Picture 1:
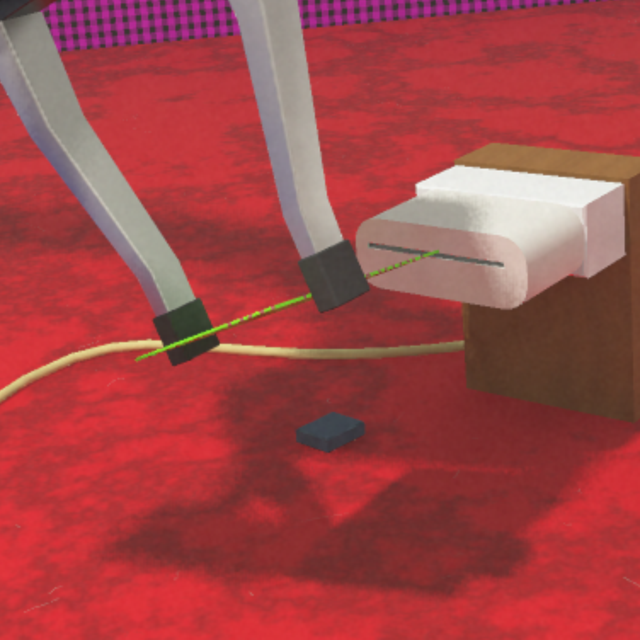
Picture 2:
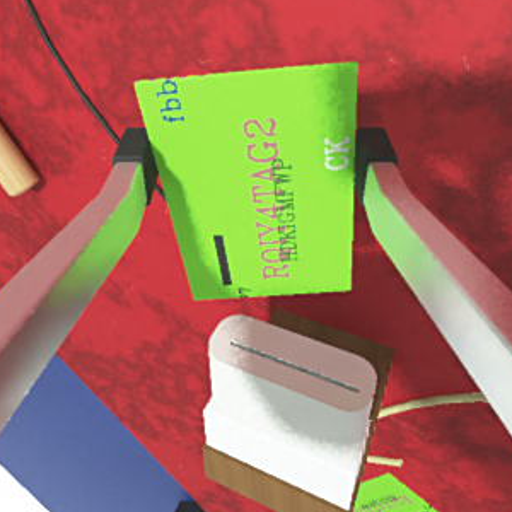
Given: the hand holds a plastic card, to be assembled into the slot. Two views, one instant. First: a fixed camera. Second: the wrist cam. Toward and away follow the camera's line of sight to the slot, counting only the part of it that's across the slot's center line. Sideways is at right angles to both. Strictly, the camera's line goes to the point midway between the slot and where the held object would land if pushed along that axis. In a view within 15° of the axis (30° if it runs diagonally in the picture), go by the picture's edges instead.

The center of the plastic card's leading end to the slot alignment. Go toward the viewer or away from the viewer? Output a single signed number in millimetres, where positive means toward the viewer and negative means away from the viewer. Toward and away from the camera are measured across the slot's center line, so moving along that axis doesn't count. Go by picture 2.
-5.1

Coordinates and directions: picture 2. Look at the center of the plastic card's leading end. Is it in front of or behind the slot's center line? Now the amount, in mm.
in front, 5.1 mm

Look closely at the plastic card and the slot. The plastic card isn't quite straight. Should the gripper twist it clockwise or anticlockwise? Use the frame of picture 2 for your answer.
clockwise

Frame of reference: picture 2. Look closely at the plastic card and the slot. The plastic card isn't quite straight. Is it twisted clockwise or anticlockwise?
anticlockwise

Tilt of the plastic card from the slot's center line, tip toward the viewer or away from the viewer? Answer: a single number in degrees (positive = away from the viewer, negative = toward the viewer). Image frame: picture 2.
+6

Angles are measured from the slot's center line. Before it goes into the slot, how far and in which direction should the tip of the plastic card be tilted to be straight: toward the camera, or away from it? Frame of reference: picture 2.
6° toward the camera

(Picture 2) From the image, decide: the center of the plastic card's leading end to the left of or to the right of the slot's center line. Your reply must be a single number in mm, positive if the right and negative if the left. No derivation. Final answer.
-8.6

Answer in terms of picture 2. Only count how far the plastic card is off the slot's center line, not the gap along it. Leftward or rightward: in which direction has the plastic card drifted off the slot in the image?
Leftward

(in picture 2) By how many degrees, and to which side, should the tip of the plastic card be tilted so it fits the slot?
5° to the left

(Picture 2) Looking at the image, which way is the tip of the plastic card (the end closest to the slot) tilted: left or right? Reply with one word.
right

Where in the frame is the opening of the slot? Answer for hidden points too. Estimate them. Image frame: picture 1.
(433, 255)

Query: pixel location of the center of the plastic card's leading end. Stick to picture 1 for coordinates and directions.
(371, 276)

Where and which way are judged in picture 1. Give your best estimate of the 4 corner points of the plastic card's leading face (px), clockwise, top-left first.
(310, 297), (435, 250), (436, 253), (311, 300)

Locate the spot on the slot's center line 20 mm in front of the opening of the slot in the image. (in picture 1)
(400, 272)

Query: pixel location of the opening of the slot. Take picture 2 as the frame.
(291, 365)

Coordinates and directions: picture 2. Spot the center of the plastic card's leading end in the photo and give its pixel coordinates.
(271, 294)

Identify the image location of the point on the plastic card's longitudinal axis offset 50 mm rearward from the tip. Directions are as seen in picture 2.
(258, 185)

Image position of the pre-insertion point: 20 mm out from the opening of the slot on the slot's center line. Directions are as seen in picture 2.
(293, 332)

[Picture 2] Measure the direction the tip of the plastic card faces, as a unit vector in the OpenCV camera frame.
[0.10, 0.78, 0.62]

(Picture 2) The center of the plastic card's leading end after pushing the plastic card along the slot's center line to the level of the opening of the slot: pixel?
(269, 375)

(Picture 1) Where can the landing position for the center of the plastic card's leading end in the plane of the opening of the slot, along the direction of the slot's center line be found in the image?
(448, 235)
